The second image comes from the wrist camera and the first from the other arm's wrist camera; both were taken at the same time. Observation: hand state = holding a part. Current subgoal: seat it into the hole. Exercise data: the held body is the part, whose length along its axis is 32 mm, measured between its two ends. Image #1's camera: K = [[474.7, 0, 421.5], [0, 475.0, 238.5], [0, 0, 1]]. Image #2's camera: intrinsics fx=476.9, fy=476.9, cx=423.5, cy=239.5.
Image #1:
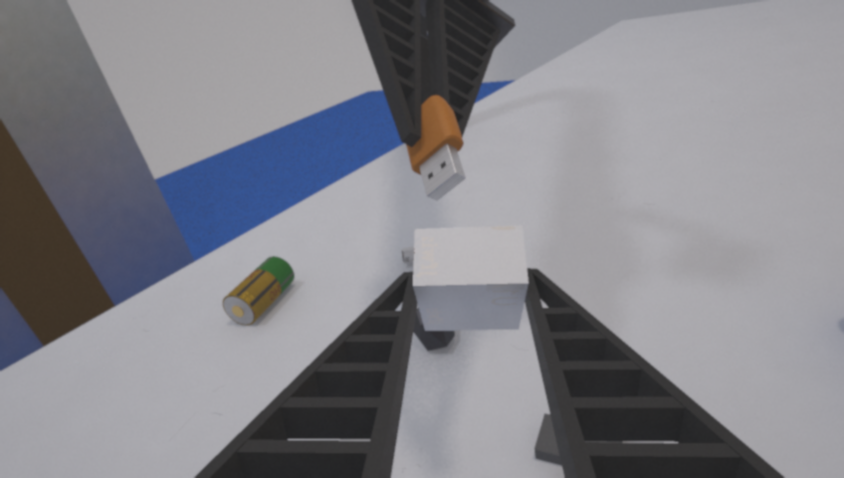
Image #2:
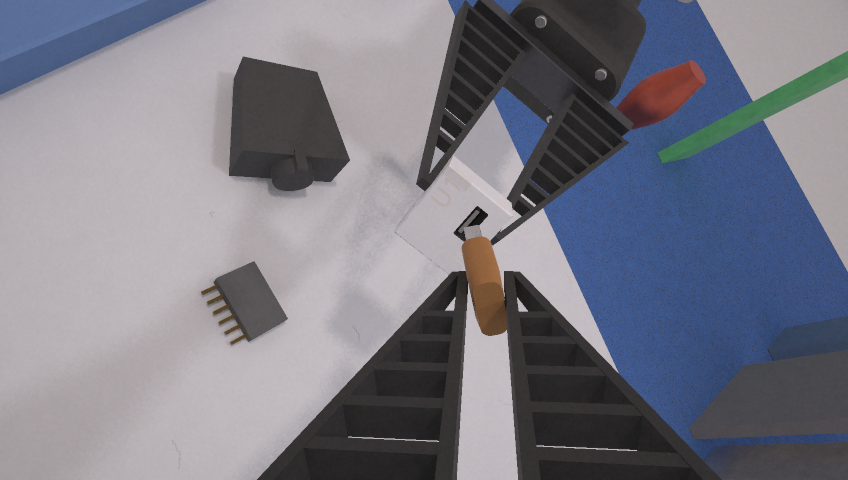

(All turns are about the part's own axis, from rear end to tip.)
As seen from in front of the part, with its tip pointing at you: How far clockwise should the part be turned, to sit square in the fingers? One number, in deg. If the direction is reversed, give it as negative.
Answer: -8.8
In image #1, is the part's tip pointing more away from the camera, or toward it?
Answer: toward
